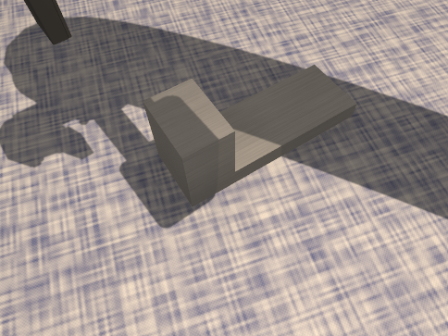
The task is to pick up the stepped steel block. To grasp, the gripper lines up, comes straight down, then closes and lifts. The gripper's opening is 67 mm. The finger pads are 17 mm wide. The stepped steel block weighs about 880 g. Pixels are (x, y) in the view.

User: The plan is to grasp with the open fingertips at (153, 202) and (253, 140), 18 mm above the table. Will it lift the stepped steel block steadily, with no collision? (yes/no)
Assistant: yes
